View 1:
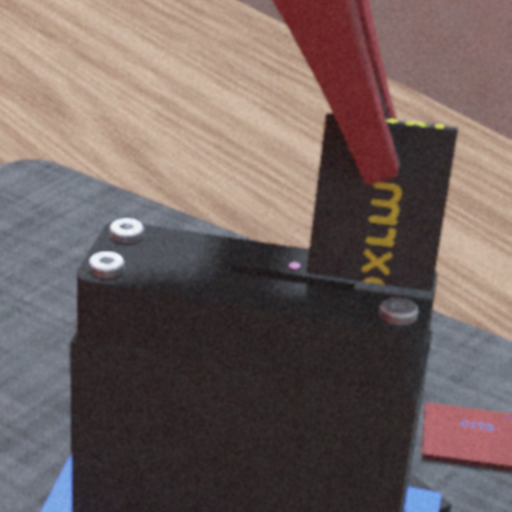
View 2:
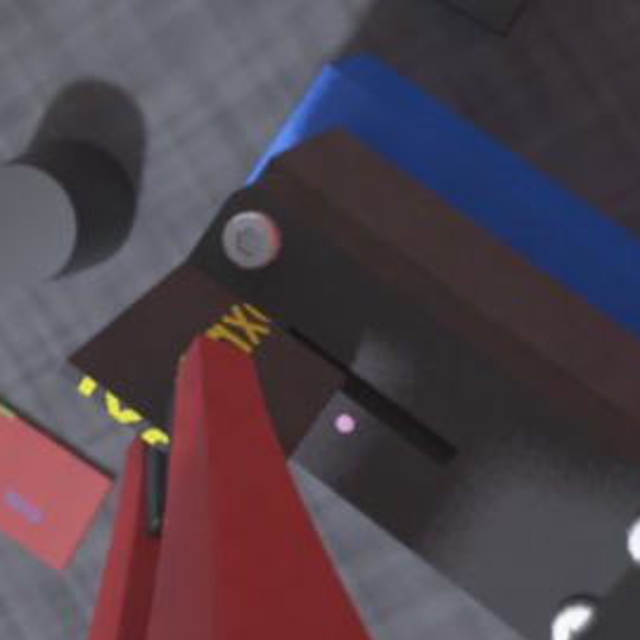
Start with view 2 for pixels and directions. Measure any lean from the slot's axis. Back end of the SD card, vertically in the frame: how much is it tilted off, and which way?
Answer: 8.4°, down
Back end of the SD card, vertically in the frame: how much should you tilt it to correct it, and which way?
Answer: 8.4°, up
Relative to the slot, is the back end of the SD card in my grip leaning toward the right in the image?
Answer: No
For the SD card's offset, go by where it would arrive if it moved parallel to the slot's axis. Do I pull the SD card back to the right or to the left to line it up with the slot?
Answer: right
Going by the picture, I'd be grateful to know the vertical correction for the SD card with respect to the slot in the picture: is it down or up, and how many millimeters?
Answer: Down, 8 mm
